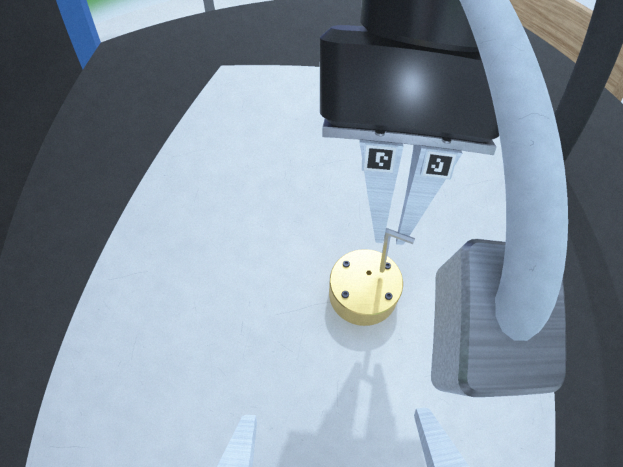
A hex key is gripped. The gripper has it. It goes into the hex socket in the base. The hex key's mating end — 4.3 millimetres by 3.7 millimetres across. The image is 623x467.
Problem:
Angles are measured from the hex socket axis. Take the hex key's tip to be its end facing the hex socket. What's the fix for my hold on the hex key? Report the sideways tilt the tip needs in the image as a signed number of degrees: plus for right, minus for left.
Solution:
-4°
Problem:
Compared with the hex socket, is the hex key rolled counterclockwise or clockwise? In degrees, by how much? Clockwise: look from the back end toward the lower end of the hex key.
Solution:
Can't tell exactly from this view: probably between 31 degrees clockwise and 18 degrees counterclockwise. I'd look again from closer, or from another side.
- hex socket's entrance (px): (368,272)
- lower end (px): (381,270)
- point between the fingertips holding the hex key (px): (389,241)
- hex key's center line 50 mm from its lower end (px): (388,232)
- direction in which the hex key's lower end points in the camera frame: [0.09, 0.58, 0.81]
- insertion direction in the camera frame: [0.02, 0.58, 0.82]
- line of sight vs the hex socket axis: 30 degrees
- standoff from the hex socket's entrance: 5.5 mm
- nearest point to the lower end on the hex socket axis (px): (369,269)
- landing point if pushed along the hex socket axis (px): (380,274)
